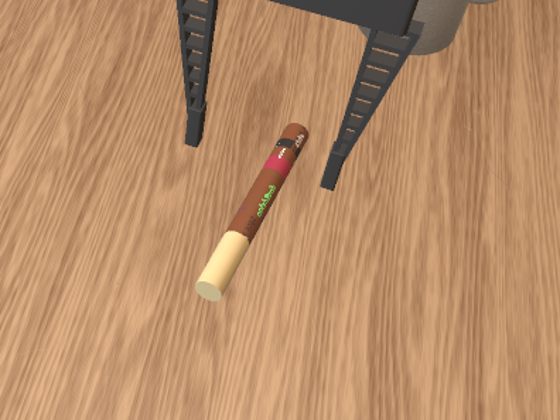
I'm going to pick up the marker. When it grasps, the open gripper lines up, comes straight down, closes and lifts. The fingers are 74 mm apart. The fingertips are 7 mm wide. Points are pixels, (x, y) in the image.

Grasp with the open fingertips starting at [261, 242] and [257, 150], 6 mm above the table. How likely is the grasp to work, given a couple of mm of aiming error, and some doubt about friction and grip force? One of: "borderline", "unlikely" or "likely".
borderline
